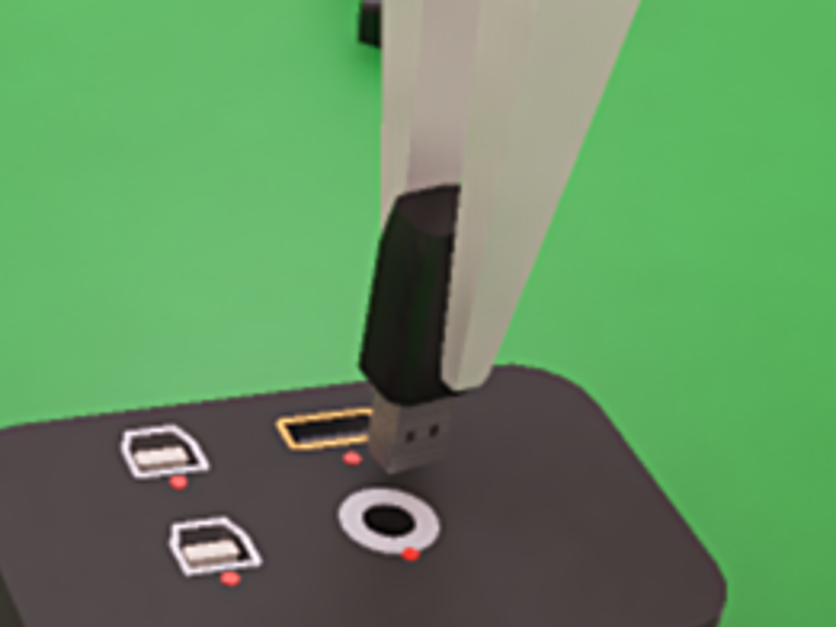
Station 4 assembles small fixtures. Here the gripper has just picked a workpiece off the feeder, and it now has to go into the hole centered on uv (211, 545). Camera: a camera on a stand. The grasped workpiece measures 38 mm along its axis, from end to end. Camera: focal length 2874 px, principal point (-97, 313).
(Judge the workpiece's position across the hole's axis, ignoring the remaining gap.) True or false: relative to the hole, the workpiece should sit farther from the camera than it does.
False

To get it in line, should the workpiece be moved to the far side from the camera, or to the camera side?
To the camera side, 21.5 mm.

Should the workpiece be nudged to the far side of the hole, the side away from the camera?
No

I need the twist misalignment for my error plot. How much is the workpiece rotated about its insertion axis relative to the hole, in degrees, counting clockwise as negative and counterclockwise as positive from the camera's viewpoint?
8.5°

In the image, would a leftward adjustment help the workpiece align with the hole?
Yes
